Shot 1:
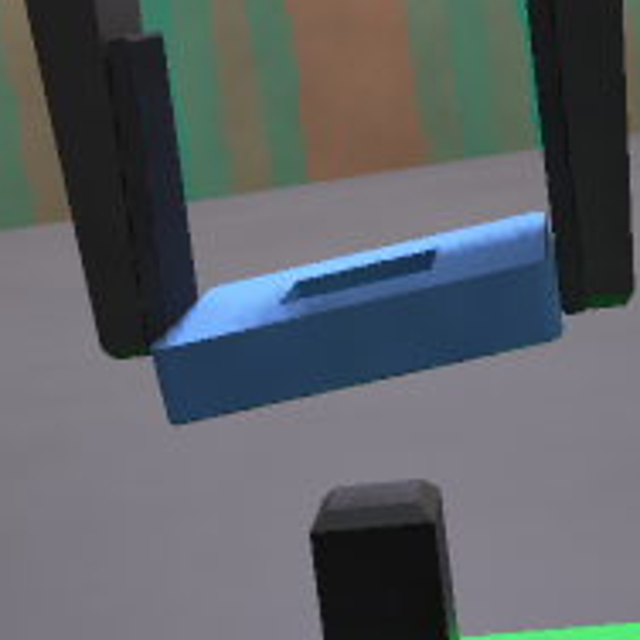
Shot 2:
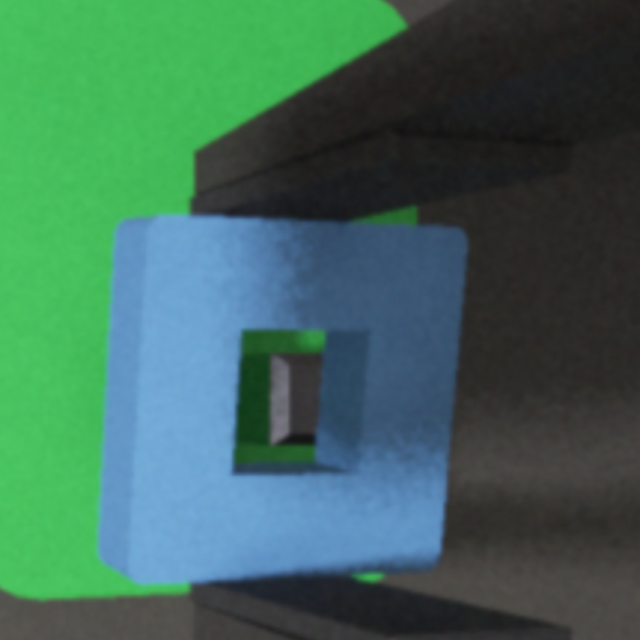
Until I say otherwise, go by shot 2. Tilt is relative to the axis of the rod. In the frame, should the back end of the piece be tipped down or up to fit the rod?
up
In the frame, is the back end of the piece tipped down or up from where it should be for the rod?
down
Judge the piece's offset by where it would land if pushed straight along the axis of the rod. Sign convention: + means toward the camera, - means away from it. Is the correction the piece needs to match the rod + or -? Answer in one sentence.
The correction is -.
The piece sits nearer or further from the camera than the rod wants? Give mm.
Nearer, 15 mm.
